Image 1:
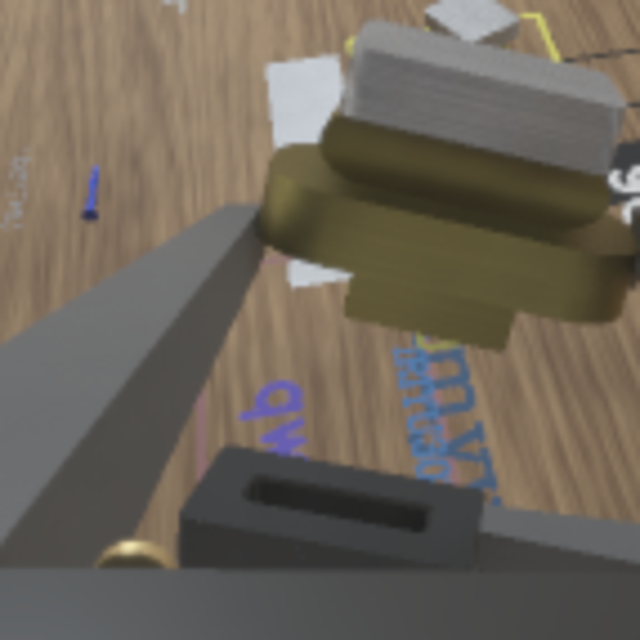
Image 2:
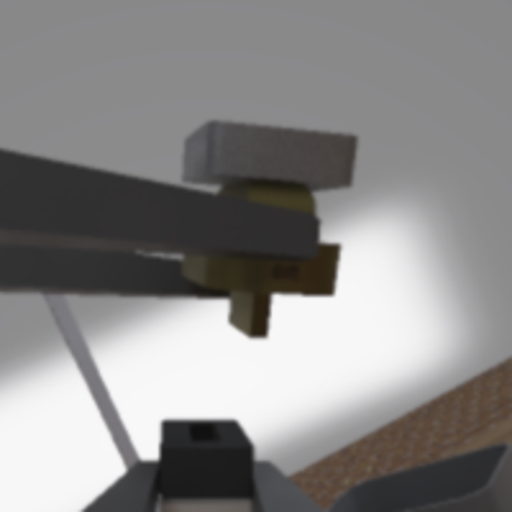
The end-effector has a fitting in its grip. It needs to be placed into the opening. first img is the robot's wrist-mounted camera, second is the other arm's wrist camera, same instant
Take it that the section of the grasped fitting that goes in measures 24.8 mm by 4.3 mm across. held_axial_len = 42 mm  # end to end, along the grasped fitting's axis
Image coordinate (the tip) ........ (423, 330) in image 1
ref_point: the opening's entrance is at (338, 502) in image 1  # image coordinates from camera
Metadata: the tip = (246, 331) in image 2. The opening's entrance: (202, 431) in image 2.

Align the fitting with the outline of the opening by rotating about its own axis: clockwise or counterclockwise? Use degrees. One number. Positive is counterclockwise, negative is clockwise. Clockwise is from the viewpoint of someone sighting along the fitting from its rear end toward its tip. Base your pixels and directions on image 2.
-7
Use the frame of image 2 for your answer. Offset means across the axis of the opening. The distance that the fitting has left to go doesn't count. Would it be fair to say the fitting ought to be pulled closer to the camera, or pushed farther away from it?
pushed
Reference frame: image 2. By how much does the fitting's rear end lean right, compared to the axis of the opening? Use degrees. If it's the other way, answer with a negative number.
4
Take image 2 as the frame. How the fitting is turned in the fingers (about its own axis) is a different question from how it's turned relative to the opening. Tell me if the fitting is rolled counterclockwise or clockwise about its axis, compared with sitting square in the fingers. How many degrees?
1° clockwise
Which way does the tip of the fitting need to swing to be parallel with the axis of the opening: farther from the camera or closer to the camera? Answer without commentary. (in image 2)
closer
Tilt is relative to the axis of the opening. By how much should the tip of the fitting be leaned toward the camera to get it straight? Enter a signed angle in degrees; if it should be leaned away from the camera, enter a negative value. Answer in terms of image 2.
6°
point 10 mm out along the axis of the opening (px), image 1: (344, 442)
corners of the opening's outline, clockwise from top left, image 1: (256, 475), (431, 507), (424, 531), (243, 498)
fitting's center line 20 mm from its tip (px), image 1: (454, 204)
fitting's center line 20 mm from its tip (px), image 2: (254, 242)
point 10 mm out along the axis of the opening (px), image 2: (202, 392)
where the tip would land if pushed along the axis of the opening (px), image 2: (244, 437)
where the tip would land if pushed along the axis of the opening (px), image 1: (406, 479)
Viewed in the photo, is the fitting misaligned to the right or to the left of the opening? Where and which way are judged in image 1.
Right
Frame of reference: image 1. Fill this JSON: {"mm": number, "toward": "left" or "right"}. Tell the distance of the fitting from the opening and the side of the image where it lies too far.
{"mm": 9.9, "toward": "right"}
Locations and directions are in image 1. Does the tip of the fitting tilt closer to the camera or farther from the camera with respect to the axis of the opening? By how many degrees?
3° closer
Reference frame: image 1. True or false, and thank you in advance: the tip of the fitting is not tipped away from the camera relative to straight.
True
